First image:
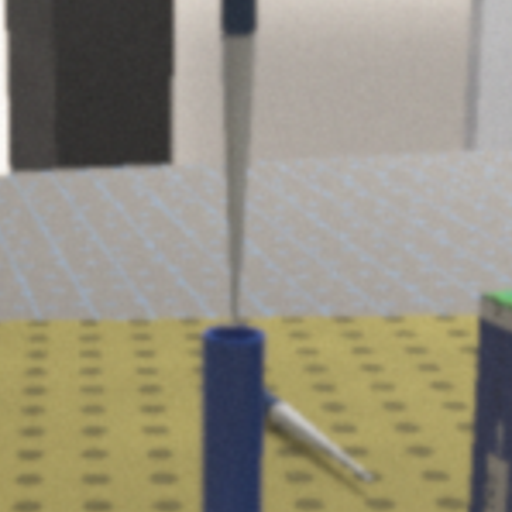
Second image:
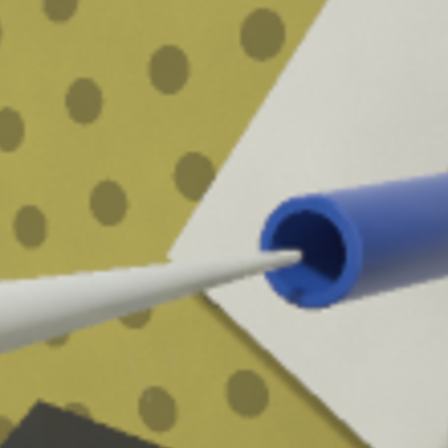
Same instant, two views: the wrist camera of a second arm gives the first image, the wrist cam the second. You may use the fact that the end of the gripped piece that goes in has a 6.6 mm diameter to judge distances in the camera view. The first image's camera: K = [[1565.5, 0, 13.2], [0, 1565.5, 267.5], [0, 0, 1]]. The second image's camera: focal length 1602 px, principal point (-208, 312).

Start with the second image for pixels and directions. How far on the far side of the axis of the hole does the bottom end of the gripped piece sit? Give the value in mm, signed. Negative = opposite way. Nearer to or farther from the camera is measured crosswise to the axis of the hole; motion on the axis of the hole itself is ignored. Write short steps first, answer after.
The second image: tip at (295, 256), hole at (307, 252)
The first image: tip at (234, 319), hole at (233, 332)
Let g be the gap along the axis, d the offset away from the second image's camera, and s the offset downward in the second image
s ≈ 0.1 mm
In the second image it looks 1.3 mm out along the axis: 0.51 g + 0.86 d = 1.3
In the first image it looks 2.6 mm out along the axis: 0.96 g - 0.02 d - 0.3 s = 2.6
Solving: g = 2.7 mm, d = -0.1 mm
Final answer: -0.1
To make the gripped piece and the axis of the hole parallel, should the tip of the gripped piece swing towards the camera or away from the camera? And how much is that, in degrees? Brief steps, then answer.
If it were straight, the gripped piece would be seen about 31° from end-on
It's seen about 31° from end-on
Its rear end leans 31 - 31 = 0°
Final answer: 0 degrees
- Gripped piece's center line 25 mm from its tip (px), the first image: (236, 192)
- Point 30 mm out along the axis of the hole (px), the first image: (235, 180)
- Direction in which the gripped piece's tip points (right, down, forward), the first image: [0.02, 0.97, 0.26]
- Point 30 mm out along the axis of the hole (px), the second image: (138, 287)
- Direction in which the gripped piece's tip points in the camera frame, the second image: [0.74, -0.13, 0.66]
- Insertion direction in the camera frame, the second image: [0.74, -0.13, 0.66]
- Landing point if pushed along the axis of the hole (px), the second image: (308, 253)
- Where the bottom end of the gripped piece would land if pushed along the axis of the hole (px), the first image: (234, 333)
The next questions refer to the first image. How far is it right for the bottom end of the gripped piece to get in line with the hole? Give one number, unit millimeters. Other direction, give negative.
-0.2
